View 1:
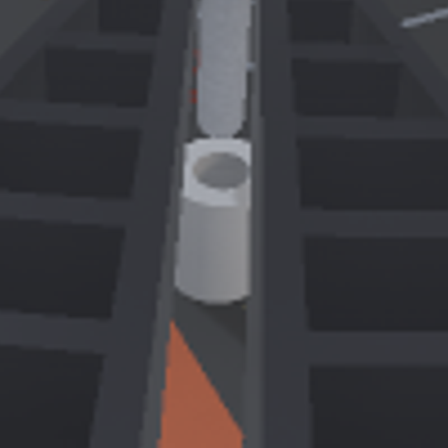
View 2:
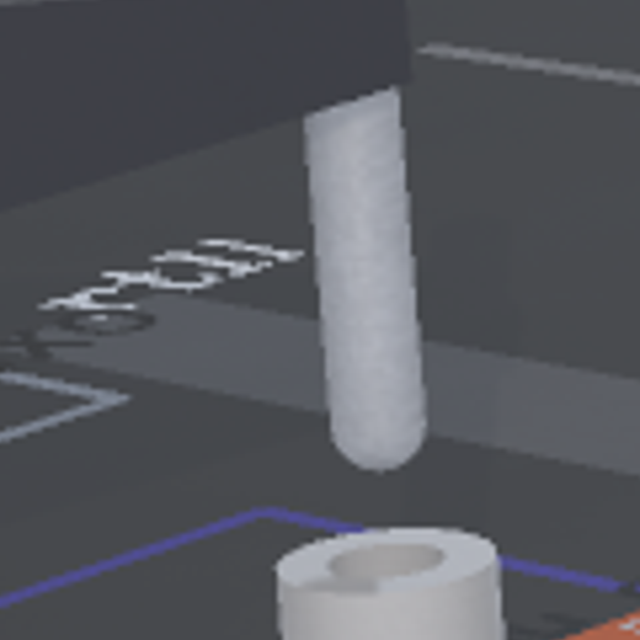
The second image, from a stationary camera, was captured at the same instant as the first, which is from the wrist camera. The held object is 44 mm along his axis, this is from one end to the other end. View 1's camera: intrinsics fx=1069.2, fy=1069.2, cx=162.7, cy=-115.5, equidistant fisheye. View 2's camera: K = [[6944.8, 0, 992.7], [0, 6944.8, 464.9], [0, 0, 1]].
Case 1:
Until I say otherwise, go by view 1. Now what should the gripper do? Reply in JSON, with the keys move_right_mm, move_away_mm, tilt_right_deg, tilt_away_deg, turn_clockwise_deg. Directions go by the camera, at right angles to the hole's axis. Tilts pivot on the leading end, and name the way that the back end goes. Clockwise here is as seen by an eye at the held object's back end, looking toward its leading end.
{"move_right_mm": 0.6, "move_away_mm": -0.4, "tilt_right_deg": 0, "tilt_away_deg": 0, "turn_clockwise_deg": 0}
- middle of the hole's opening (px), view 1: (221, 170)
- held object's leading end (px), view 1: (219, 133)
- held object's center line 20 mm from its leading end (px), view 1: (225, 11)
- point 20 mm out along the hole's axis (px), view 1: (227, 54)
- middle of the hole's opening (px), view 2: (386, 560)
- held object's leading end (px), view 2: (382, 468)
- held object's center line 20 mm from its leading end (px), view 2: (357, 184)
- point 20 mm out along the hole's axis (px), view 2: (362, 278)
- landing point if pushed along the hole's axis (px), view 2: (389, 557)
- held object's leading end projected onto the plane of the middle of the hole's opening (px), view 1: (217, 168)
